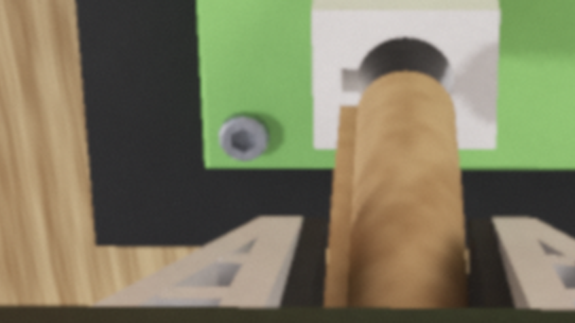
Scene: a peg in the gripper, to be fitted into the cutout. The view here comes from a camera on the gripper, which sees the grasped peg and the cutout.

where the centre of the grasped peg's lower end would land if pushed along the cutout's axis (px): [405, 80]

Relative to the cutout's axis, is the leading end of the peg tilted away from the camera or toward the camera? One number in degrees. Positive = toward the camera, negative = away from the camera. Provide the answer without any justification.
0
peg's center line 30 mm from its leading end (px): [407, 277]

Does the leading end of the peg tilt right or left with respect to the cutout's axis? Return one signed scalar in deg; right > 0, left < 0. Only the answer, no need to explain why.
0

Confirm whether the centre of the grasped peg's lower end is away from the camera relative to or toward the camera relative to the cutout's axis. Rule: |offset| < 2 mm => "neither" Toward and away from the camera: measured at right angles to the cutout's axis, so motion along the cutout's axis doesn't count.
neither
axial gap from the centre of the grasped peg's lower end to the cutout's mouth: 8.4 mm
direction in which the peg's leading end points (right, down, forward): [0.02, -0.37, 0.93]
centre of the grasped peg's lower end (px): [405, 116]
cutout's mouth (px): [405, 80]
